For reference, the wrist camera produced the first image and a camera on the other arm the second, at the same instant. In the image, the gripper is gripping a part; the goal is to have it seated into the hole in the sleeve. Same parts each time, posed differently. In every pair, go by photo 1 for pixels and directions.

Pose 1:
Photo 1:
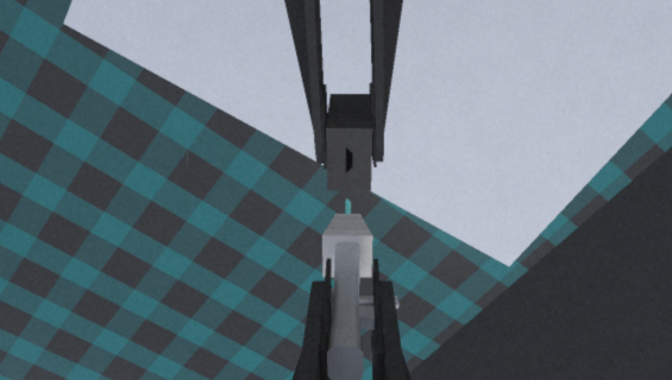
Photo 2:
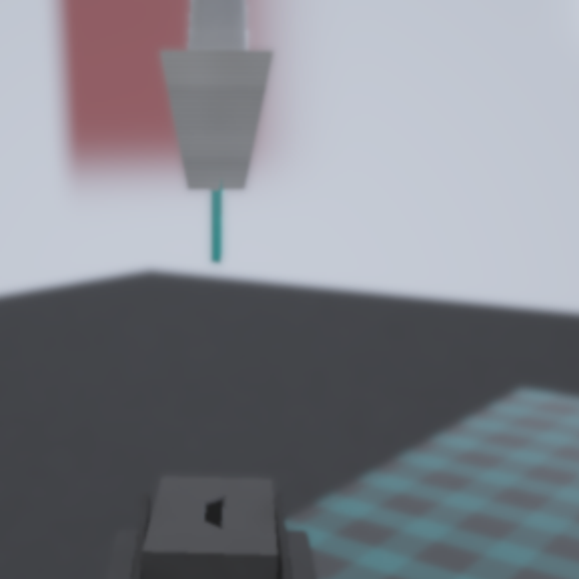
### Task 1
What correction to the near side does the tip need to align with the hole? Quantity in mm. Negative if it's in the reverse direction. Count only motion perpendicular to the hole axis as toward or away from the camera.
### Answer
0
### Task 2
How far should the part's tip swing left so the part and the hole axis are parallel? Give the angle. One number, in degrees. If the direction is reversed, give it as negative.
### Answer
0
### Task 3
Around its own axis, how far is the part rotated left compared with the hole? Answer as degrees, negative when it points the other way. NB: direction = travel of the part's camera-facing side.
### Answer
0
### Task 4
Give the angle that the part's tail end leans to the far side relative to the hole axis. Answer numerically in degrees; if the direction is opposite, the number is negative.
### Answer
0
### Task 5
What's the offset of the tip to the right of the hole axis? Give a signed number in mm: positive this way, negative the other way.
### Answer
0
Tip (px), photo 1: [348, 208]
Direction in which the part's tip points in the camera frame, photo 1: [0.00, -0.46, 0.89]

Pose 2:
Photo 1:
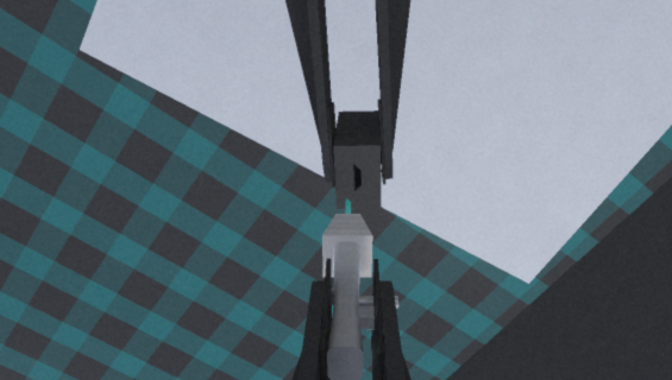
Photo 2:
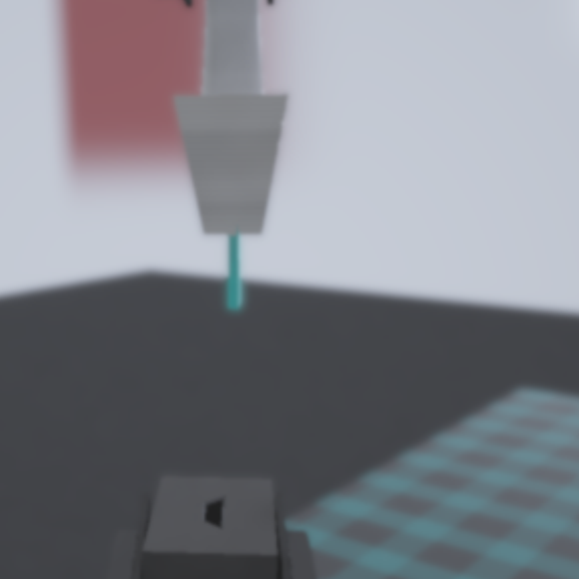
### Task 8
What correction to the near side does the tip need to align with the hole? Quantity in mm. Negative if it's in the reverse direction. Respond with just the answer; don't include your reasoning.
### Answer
-3
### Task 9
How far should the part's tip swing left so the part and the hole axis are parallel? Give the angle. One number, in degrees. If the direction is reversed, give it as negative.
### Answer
-1
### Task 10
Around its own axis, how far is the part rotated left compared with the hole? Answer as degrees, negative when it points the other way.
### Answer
-2
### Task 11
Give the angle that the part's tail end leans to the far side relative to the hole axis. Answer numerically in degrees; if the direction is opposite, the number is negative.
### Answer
2
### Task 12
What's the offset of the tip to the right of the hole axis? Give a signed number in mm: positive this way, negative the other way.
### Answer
-2
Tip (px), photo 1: [348, 208]
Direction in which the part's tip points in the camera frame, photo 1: [0.00, -0.46, 0.89]

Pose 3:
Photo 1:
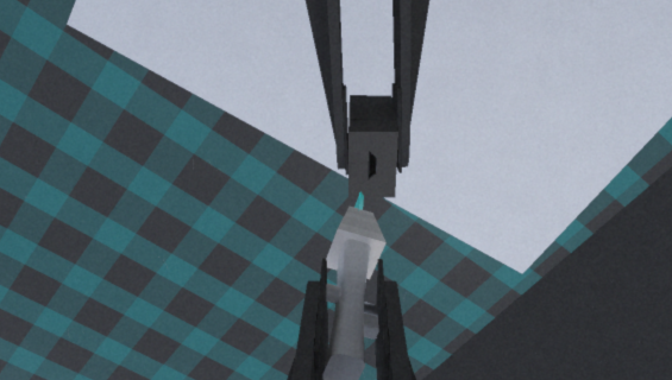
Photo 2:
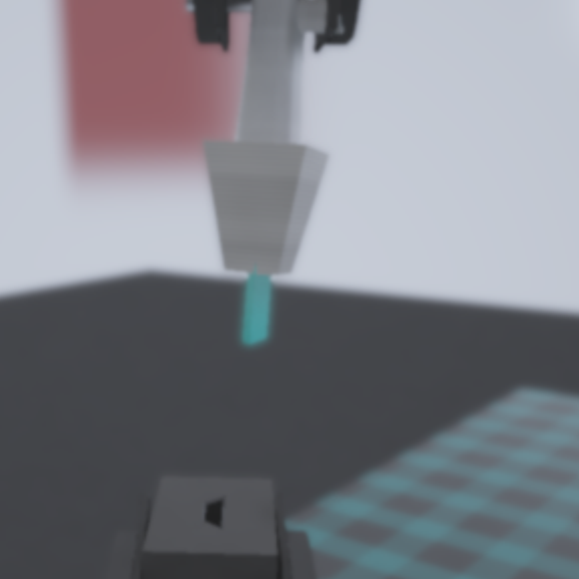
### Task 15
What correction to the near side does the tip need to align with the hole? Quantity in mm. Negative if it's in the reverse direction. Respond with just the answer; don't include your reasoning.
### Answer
0
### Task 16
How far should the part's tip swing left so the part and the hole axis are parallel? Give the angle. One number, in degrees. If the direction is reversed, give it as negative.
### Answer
4
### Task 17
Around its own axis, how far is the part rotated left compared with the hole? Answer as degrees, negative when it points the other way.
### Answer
-17
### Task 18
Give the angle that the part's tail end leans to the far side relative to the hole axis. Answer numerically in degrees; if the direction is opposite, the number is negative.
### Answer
4
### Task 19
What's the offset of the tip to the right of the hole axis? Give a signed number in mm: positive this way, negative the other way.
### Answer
-4
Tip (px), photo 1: [358, 201]
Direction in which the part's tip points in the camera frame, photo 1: [0.06, -0.53, 0.85]

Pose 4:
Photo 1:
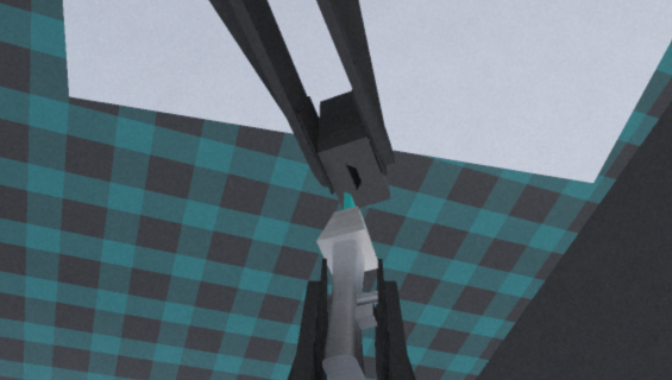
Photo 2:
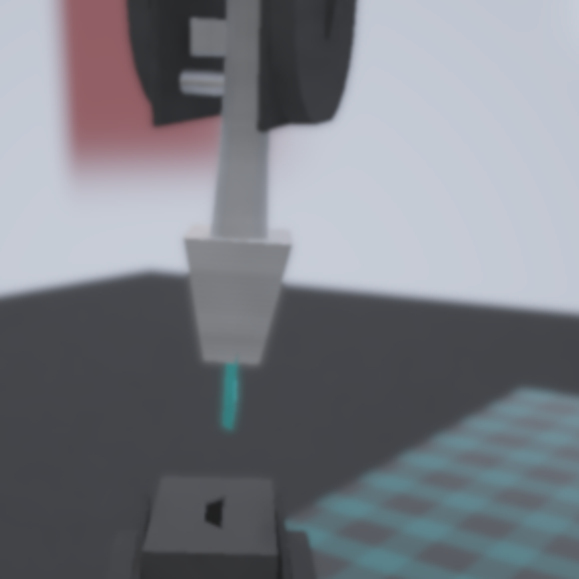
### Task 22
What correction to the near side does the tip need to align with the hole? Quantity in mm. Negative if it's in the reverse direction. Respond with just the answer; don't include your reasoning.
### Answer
0
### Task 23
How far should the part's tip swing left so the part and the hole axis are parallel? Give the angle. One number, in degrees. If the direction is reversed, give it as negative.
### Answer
3
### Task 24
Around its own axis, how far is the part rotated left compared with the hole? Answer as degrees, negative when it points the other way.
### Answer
-1
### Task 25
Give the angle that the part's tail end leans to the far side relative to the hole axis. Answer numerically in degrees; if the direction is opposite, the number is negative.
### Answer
-1
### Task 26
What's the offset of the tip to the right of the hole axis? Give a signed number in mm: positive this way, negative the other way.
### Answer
-1
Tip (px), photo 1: [351, 201]
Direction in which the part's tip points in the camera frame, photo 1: [0.02, -0.53, 0.85]
